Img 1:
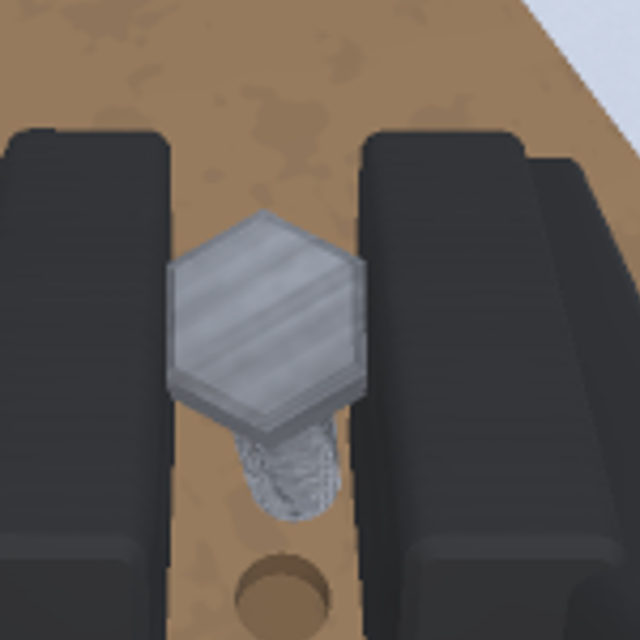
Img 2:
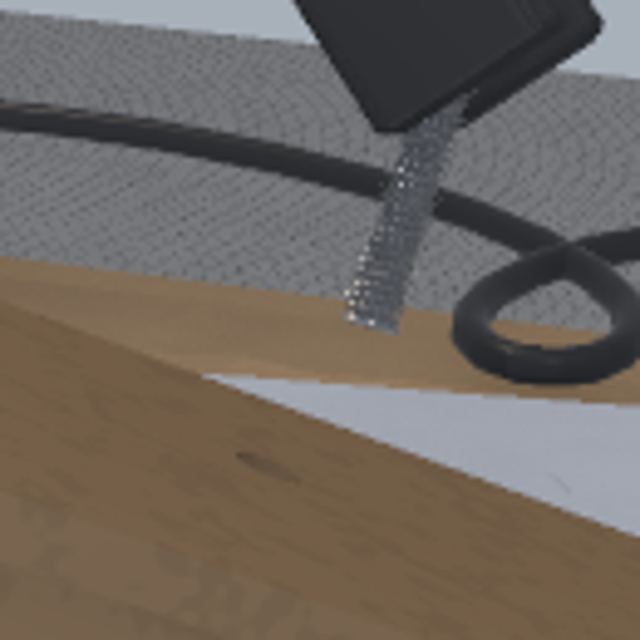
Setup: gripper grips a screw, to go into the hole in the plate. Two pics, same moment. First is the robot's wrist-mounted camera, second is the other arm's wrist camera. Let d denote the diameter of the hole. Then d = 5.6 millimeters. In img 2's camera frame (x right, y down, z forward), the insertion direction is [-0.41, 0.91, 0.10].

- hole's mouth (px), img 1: (282, 599)
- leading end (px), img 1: (294, 477)
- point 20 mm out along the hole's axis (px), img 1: (292, 486)
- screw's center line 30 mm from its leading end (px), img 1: (263, 317)
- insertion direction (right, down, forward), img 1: [-0.01, 0.41, 0.91]
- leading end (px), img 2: (369, 325)
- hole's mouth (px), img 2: (269, 467)
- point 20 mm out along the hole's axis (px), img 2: (372, 235)
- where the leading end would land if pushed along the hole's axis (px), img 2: (299, 483)
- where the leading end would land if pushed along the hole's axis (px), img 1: (287, 554)
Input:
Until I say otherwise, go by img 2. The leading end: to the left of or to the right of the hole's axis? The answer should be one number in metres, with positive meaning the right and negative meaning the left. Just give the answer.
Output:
0.0026
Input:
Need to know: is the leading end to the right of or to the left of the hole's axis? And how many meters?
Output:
right, 0.0026 m
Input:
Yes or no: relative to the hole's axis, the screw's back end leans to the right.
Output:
no
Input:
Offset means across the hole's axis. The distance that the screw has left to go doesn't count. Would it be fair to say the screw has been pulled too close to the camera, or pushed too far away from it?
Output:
pulled
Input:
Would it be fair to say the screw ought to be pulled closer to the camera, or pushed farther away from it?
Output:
pushed
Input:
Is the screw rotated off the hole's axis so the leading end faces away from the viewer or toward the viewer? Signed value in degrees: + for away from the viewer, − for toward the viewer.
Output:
-6
